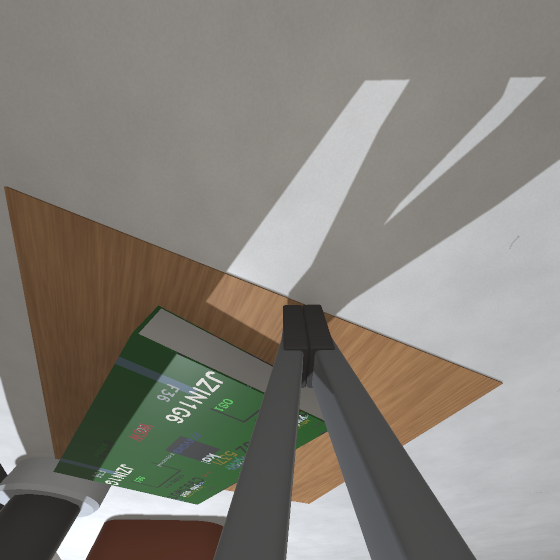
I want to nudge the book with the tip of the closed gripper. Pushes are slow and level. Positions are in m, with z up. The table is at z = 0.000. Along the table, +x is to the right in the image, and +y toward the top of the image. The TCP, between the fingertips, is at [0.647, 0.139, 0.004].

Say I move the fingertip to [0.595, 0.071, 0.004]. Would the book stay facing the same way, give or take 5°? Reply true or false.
true

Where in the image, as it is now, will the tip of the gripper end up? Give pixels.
[220, 399]
